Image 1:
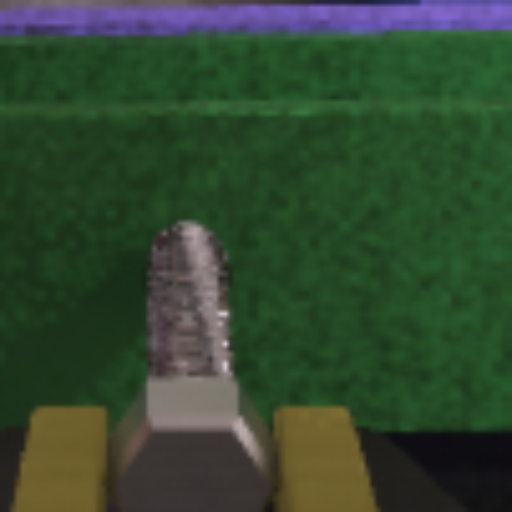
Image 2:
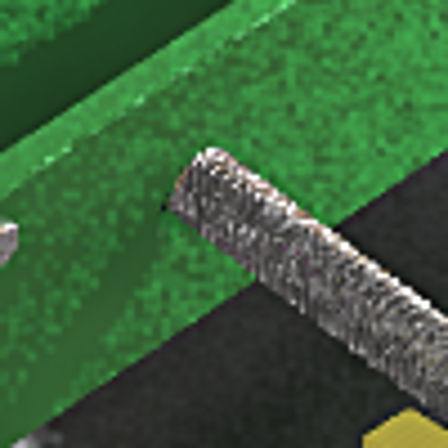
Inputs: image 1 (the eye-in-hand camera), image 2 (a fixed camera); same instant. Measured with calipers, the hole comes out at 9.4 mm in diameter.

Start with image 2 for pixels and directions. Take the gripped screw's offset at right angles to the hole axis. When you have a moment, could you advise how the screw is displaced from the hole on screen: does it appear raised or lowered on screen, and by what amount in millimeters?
Raised, 2 mm

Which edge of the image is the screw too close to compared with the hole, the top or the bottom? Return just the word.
top

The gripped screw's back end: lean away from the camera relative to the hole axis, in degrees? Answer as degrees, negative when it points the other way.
-1

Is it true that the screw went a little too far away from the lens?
No

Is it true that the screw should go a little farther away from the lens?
Yes

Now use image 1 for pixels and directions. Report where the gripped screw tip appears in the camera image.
[187, 256]

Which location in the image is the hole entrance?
[187, 280]

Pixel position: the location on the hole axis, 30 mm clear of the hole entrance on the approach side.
[208, 413]

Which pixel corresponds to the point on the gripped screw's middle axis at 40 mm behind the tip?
[191, 452]

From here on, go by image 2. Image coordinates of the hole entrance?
[190, 199]

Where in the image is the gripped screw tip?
[195, 179]

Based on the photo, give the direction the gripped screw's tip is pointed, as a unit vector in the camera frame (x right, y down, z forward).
[-0.63, -0.56, 0.55]

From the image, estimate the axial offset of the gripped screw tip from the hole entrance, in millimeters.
0 mm

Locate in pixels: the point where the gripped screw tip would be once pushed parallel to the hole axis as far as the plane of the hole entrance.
[192, 177]

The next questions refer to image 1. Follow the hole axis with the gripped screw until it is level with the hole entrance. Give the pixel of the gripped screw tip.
[186, 254]
